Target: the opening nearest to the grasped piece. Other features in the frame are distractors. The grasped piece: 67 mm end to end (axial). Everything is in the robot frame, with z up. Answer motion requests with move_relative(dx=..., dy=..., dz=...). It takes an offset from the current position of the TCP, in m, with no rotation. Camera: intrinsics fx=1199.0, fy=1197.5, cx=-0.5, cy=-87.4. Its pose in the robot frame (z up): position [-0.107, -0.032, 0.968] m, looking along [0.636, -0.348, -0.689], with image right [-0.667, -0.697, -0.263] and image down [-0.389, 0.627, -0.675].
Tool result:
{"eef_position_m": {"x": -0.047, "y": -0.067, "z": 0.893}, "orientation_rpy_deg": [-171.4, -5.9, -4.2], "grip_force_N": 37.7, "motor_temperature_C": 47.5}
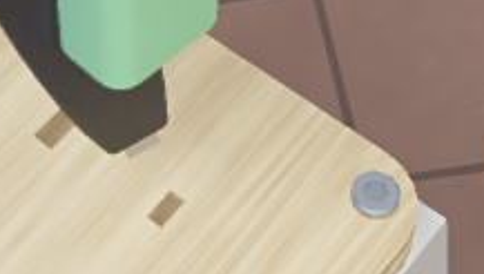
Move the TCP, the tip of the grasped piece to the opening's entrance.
move_relative(dx=-0.001, dy=0.000, dz=-0.013)
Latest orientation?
[-171.4, -5.9, -4.2]
